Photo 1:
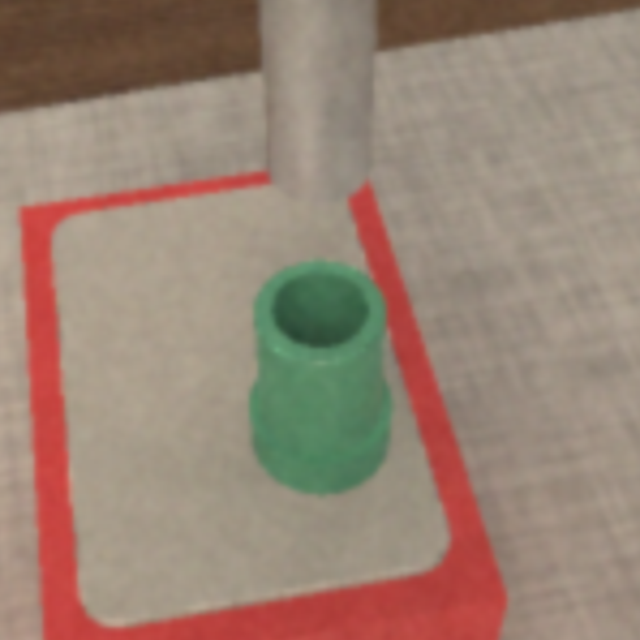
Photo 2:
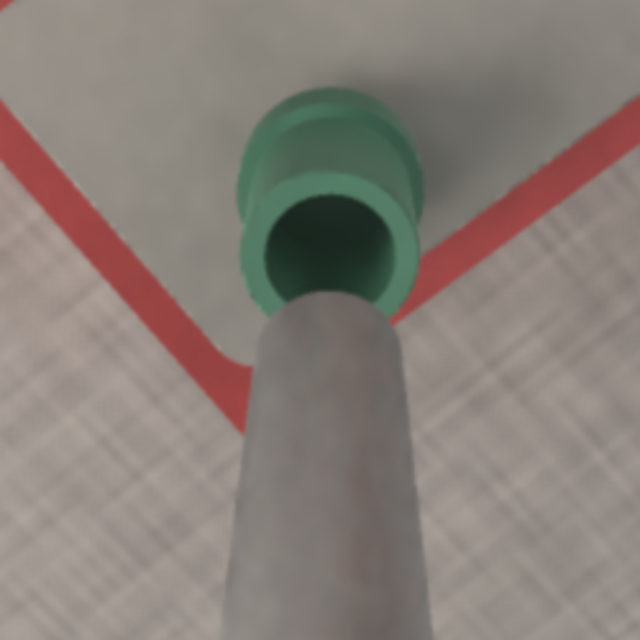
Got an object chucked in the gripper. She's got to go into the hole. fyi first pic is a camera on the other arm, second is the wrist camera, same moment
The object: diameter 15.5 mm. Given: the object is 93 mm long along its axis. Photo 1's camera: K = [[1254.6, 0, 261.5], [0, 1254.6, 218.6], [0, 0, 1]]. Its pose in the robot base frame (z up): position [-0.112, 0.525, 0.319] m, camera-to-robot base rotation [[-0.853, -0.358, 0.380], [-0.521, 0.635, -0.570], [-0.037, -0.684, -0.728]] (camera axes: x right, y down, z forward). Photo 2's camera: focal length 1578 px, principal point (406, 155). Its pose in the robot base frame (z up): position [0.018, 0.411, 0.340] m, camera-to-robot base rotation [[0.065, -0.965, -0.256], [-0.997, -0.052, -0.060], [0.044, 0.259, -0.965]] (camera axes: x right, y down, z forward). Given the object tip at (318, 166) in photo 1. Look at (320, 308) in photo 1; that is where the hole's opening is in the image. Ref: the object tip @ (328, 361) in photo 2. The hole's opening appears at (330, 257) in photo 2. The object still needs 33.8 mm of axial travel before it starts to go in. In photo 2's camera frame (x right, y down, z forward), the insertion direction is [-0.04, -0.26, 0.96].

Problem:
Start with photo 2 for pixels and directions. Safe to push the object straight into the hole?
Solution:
Yes. It's lined up and straight, so slide it straight in.
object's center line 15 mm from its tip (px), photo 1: (318, 90)
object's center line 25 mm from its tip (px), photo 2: (327, 469)
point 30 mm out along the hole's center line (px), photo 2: (329, 347)
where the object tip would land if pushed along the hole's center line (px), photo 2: (329, 257)
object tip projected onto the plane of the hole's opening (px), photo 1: (319, 309)
